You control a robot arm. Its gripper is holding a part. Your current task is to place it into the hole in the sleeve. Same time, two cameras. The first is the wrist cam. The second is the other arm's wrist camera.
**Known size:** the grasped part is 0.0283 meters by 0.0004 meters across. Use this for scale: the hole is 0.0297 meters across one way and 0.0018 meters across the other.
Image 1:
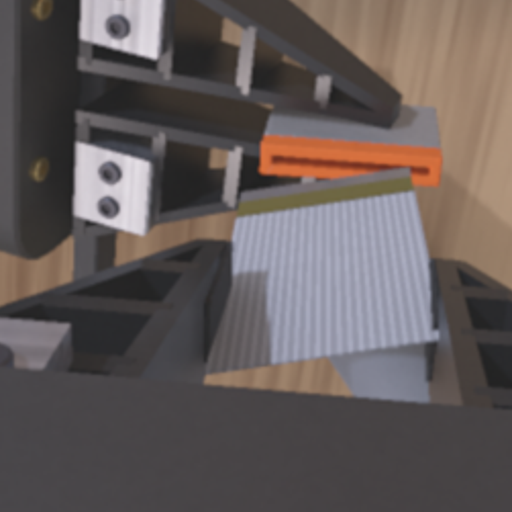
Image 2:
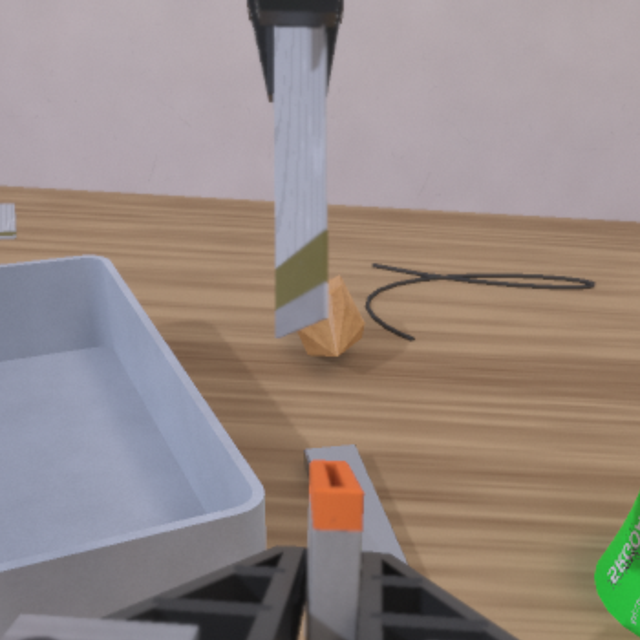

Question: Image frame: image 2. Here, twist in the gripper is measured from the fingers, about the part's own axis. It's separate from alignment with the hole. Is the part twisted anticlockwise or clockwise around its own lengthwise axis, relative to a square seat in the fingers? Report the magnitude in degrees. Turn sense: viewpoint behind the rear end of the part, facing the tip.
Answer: 13 deg anticlockwise

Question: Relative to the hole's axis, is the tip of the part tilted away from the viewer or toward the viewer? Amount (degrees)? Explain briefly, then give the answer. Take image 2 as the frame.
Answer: If it were straight, the part would be seen about 92° from end-on
It's seen about 96° from end-on
Its rear end leans 96 - 92 = 4° away from the viewer, so its tip points toward the viewer
Answer: 4 deg toward

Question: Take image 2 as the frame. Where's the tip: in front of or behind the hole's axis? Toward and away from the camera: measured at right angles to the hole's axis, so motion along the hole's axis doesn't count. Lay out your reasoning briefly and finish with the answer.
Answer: Image 2: tip at (298, 329), hole at (334, 472)
Image 1: tip at (325, 180), hole at (351, 166)
Let g be the gap along the axis, d the offset away from image 2's camera, and s the offset to the right in image 2
s ≈ -5.5 mm
In image 2 it looks 18.6 mm out along the axis: 0.99 g + 0.12 d = 18.6
In image 1 it looks -4.1 mm across the axis (right is positive): 1.0 d - 0.02 s = -4.1
Solving: g = 19.3 mm, d = -4.2 mm
Answer: in front

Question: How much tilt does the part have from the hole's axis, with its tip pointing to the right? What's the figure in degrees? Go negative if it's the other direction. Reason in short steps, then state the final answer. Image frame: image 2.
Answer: Tip at (298, 329)
30 mm back along its center line: (296, 92)
If it were straight, that would be at (308, 89)
The difference has a component of 11.4 px to the left
At about 7.89 px/mm, that's 11.4 / 7.89 = 1.4 mm
Its rear end leans asin(1.4 / 30) = 3° that way, so its tip points to the right
Answer: 3

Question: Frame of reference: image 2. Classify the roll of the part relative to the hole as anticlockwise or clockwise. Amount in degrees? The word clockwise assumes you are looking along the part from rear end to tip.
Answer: 13 deg anticlockwise

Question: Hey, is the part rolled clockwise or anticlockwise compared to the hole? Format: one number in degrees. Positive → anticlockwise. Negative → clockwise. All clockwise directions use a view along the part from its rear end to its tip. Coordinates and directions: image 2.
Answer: 13

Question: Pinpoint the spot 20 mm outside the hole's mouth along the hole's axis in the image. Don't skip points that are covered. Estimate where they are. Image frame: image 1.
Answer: (347, 215)

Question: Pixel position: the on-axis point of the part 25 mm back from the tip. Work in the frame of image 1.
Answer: (325, 247)

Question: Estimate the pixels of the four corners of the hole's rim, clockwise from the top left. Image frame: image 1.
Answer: (271, 155), (430, 168), (429, 177), (271, 164)

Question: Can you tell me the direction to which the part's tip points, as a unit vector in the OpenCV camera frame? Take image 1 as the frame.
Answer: [-0.04, -0.39, 0.92]

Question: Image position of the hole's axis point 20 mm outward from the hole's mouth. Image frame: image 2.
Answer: (340, 327)

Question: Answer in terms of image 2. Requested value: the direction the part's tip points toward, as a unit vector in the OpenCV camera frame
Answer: [0.00, 1.00, 0.09]

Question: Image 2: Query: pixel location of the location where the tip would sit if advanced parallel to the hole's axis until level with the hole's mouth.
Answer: (293, 474)

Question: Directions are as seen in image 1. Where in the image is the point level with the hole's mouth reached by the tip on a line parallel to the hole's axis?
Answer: (331, 136)

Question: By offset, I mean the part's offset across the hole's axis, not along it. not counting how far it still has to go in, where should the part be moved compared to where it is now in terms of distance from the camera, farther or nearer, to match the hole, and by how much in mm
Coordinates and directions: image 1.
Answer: farther, 5.5 mm

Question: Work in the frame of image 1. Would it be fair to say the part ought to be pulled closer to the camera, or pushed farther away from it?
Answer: pushed

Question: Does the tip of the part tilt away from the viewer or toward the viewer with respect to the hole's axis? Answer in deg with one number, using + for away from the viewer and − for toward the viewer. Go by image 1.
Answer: 3

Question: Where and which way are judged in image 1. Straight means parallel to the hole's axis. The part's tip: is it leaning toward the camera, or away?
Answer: away
